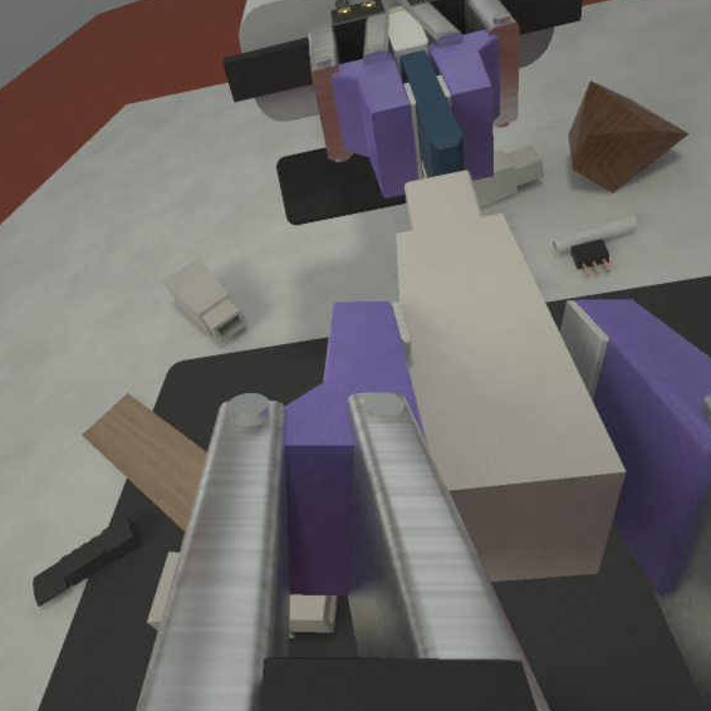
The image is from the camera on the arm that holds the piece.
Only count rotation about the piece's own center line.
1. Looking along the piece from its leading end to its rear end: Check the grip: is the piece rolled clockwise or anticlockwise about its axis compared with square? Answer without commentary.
Clockwise
